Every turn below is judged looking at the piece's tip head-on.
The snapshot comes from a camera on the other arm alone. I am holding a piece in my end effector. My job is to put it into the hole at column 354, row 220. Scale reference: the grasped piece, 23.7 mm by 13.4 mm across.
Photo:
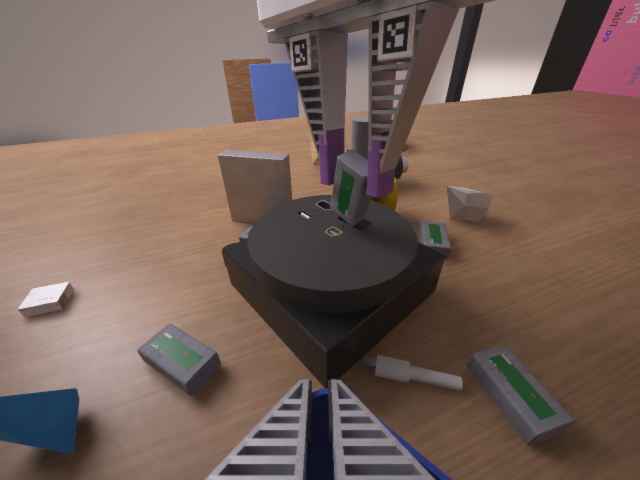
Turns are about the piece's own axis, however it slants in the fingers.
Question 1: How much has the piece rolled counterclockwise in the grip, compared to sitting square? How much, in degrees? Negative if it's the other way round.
6

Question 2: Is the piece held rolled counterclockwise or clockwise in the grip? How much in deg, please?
Counterclockwise, 6°
